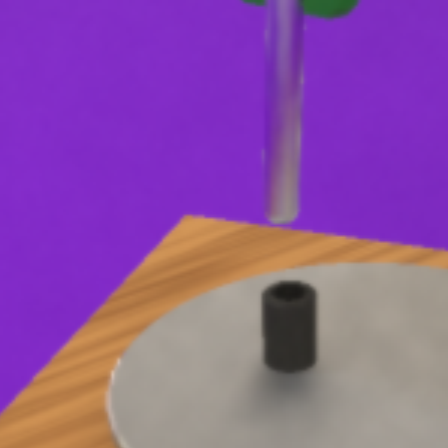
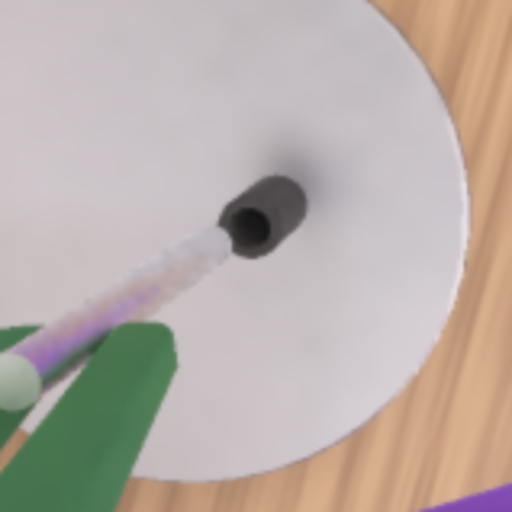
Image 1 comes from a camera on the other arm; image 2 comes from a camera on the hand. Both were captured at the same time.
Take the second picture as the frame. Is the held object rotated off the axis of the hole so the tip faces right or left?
right
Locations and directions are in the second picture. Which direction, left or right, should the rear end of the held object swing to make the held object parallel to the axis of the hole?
right
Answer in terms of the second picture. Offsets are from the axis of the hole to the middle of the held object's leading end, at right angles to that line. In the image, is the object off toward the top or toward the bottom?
Top
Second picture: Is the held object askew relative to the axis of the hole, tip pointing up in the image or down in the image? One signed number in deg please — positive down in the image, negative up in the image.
1
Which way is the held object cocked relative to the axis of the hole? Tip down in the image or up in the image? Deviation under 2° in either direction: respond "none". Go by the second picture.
none
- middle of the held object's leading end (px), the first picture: [280, 222]
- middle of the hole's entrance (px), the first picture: [289, 292]
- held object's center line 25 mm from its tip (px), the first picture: [284, 33]
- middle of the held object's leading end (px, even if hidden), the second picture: [217, 241]
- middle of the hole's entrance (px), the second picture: [249, 228]
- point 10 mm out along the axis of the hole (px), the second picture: [219, 253]
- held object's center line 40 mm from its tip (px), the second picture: [17, 378]
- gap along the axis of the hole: 10.7 mm
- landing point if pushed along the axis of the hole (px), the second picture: [249, 215]
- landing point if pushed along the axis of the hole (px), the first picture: [281, 296]
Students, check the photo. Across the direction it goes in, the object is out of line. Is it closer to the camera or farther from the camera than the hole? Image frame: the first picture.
Closer
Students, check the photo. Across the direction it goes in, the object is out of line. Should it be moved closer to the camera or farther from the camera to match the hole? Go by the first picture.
Farther
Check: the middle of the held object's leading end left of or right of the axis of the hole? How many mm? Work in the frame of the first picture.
left, 1.0 mm
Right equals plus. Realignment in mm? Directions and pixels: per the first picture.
1.0 mm
